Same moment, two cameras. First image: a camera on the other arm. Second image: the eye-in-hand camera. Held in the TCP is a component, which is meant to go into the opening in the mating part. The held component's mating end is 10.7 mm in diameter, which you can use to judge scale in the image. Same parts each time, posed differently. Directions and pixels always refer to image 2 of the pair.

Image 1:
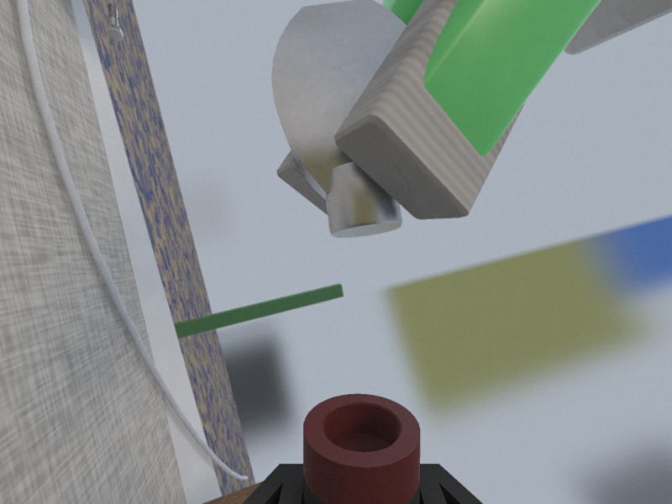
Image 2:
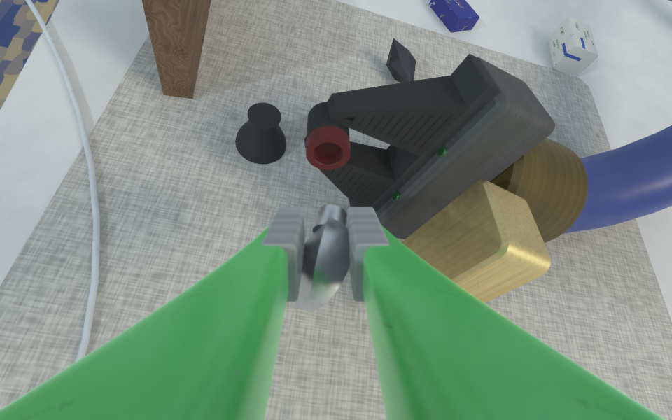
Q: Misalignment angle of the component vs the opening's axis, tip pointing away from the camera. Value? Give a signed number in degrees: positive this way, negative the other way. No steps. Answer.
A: -2.0
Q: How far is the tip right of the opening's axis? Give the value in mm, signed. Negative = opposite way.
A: 2
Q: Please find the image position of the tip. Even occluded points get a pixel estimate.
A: x=332, y=213
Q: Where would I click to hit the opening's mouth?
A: x=328, y=154

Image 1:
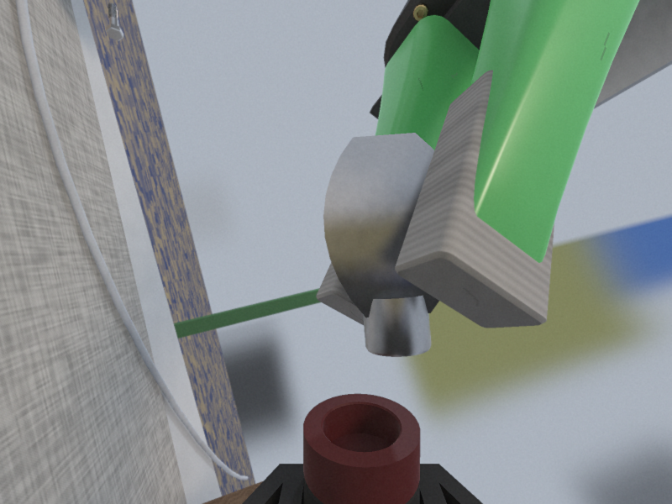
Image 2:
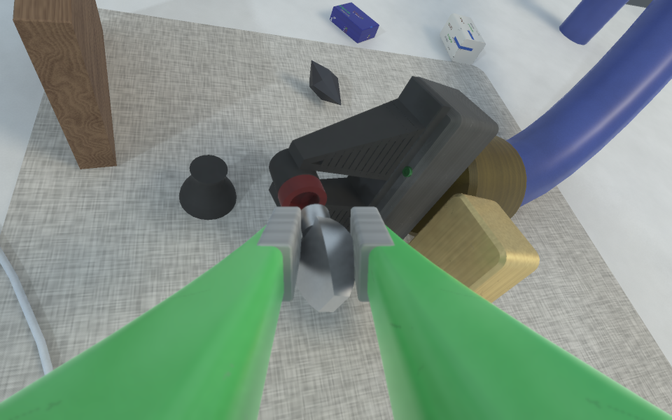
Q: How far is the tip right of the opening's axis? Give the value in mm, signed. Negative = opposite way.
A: 2
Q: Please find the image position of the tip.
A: x=313, y=213
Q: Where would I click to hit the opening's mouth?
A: x=304, y=203

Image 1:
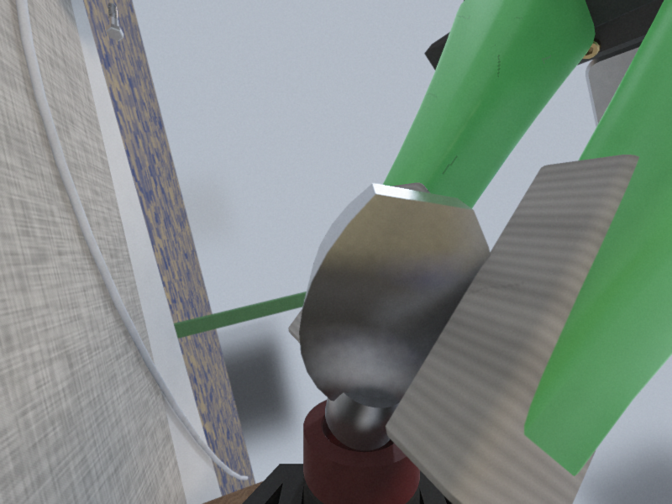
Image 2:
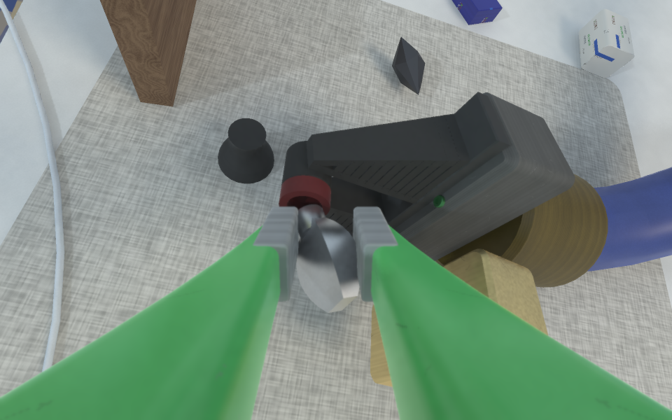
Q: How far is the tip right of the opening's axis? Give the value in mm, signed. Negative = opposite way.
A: 1
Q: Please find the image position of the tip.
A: x=307, y=213
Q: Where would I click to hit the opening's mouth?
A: x=304, y=206

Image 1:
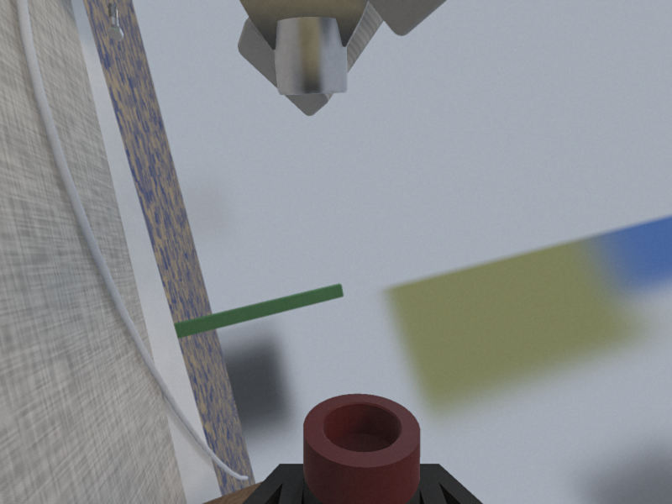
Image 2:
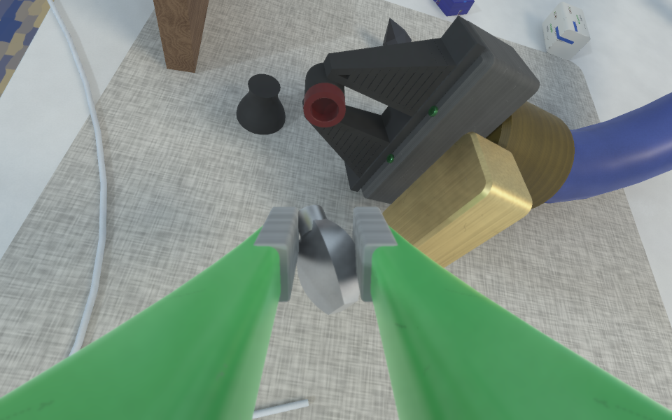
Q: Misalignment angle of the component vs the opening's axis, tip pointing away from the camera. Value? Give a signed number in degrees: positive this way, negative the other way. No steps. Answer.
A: -12.2
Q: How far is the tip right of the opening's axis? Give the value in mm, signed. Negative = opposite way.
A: -5
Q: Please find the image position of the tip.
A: x=308, y=212
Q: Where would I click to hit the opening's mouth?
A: x=324, y=110
